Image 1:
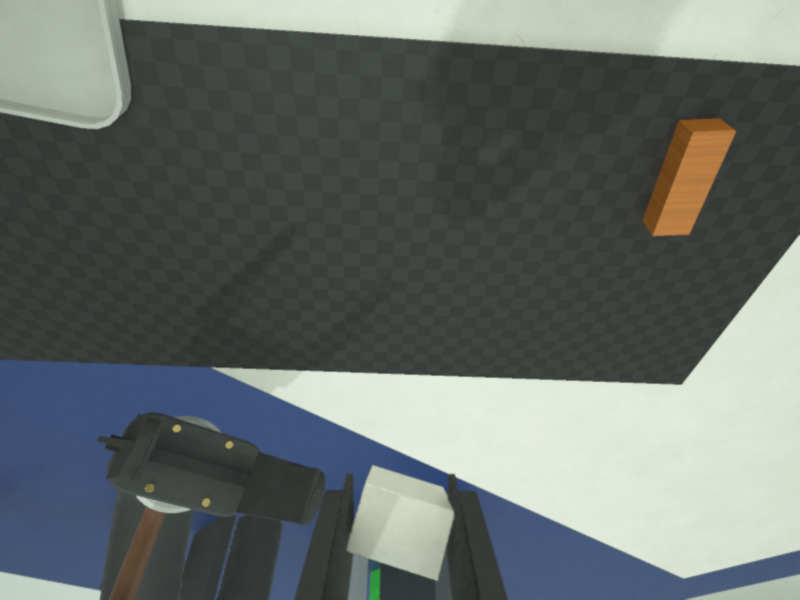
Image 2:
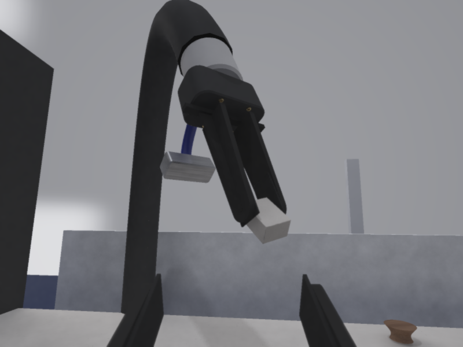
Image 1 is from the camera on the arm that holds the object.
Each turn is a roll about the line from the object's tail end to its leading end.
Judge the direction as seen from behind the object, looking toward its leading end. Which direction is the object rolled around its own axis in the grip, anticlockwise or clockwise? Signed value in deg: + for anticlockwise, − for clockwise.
-16
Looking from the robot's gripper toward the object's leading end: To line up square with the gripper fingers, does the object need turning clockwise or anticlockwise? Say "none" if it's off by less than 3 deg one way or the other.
Anticlockwise
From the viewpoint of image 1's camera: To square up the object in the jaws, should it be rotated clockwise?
No
